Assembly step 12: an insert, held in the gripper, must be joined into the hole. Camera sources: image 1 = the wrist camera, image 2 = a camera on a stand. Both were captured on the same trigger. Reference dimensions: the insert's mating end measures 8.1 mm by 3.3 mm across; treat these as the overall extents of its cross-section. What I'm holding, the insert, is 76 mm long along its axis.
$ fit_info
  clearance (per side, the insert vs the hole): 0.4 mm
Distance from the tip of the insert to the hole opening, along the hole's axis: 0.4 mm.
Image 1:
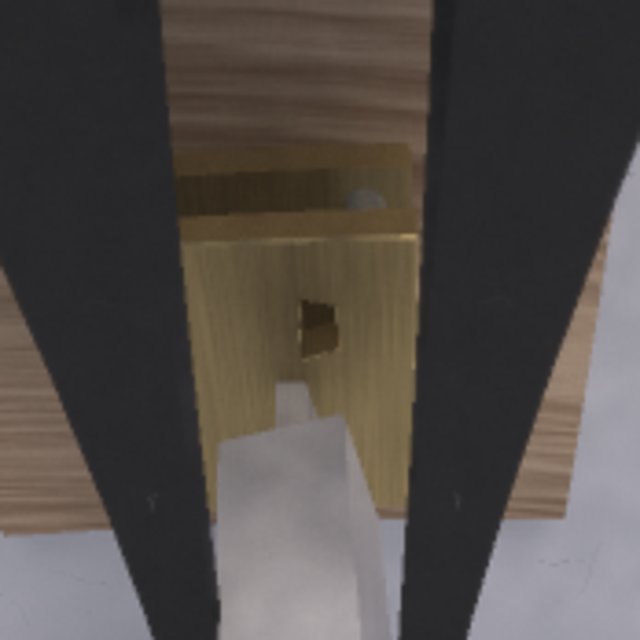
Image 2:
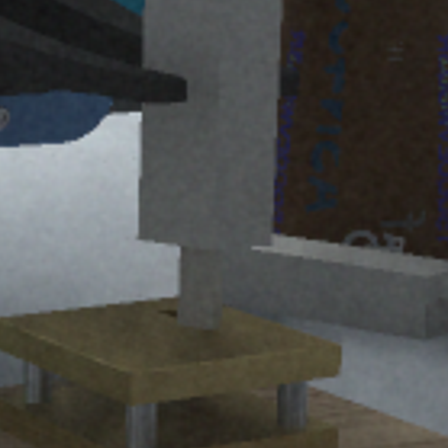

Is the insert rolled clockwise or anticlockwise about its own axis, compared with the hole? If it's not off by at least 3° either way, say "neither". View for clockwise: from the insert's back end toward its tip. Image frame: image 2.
anticlockwise
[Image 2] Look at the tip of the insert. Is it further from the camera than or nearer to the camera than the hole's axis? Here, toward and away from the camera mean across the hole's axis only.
nearer
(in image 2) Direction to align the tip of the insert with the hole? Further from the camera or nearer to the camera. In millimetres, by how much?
11.2 mm further
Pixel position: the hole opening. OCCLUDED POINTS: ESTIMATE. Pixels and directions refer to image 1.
(319,329)
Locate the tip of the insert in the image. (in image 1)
(298,402)
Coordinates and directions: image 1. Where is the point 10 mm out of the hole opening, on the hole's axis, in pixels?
(318,387)
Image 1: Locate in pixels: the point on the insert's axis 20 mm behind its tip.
(303,519)
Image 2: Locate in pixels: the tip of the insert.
(201,326)
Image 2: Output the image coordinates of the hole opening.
(180,314)
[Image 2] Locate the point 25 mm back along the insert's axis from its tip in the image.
(206,178)
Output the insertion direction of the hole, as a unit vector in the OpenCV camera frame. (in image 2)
[-0.01, 0.96, 0.28]
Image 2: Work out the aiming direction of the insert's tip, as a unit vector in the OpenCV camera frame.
[-0.02, 0.98, 0.21]
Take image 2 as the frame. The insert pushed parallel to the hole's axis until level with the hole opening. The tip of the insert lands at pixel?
(201,328)
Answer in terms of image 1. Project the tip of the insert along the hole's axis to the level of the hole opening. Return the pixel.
(298,400)
